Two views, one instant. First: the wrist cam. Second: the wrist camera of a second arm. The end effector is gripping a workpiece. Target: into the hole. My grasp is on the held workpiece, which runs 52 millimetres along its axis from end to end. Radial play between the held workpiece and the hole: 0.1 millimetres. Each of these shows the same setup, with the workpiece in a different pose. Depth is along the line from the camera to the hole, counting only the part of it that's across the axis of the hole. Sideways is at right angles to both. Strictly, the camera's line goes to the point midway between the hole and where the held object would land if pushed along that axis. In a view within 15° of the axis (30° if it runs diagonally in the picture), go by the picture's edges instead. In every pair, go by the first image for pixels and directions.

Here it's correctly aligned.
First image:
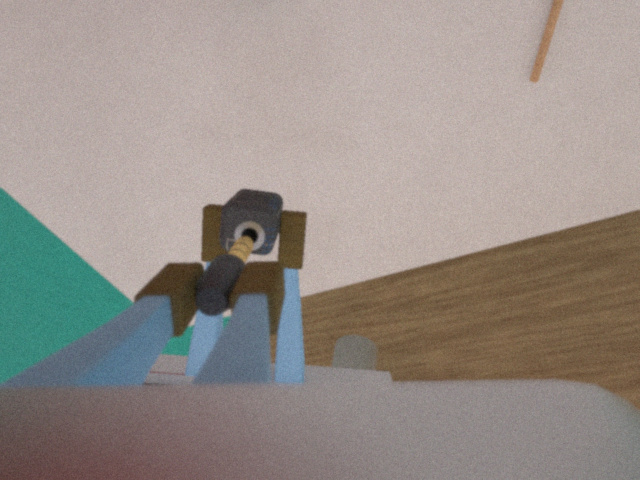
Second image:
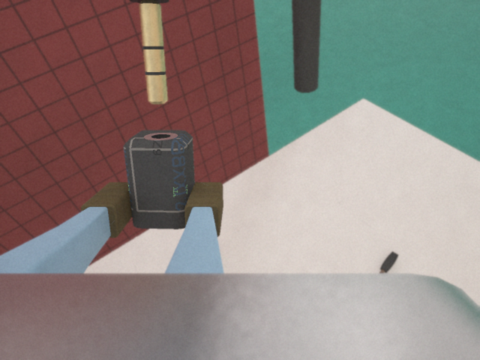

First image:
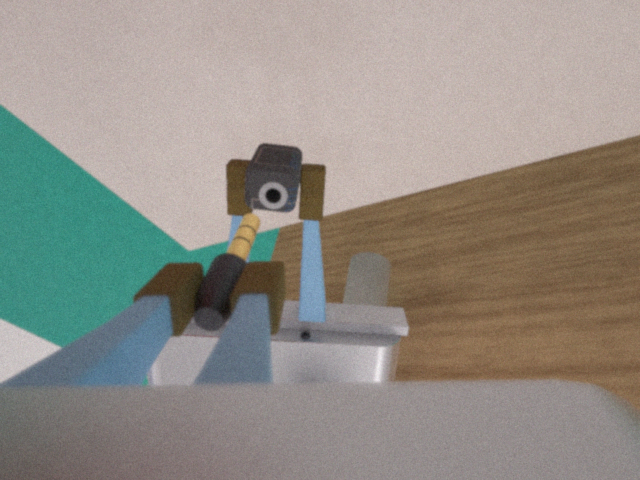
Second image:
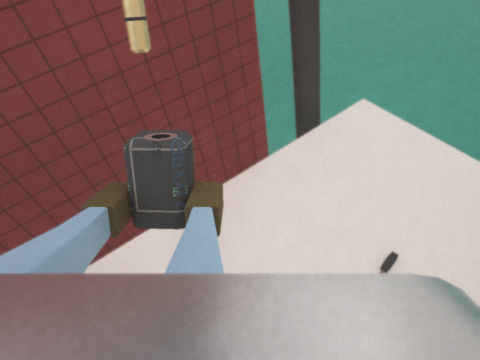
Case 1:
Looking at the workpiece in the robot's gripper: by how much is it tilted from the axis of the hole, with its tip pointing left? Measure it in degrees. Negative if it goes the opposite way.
-2

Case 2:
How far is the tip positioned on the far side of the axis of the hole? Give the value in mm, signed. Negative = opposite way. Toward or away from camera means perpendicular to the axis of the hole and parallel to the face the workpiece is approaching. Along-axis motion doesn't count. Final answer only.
0
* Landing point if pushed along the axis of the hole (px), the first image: (262, 192)
